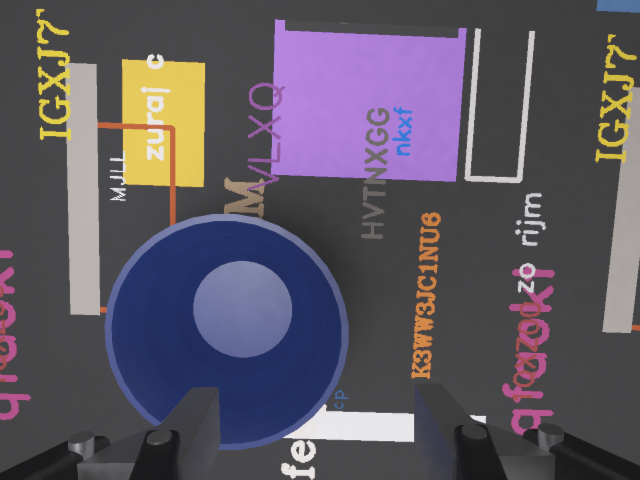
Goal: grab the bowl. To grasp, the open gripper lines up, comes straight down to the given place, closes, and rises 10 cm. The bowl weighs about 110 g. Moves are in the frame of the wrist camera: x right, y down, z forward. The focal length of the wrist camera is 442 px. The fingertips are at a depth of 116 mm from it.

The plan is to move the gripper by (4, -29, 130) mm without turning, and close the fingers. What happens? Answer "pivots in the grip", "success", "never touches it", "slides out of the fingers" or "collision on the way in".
pivots in the grip

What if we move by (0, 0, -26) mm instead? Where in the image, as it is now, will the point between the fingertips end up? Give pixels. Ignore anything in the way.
(316, 466)

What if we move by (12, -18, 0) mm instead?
(361, 347)
